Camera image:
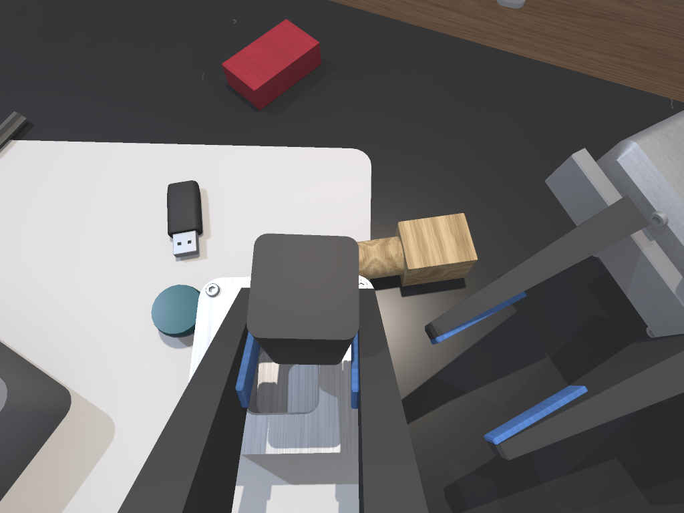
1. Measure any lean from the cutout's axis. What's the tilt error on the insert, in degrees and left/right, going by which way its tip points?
4.4° left

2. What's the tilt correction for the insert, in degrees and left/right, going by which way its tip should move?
4.4° right

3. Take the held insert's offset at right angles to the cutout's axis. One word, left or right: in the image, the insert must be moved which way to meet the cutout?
left

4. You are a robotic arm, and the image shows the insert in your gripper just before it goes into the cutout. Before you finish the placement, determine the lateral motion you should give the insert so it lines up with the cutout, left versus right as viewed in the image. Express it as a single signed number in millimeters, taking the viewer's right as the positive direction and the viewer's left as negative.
-11.3 mm

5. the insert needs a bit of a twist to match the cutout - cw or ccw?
ccw

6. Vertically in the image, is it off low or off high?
High

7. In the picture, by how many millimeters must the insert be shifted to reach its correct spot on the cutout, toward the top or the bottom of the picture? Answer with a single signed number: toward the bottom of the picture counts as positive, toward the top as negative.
+12.4 mm

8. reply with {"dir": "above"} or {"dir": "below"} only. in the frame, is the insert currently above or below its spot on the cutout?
{"dir": "above"}

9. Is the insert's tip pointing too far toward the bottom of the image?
No

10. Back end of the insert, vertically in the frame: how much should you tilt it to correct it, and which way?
2.0°, up

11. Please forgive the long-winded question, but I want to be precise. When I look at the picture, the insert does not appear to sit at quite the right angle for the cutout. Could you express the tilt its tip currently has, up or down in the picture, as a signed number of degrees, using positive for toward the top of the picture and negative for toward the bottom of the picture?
+2.0°
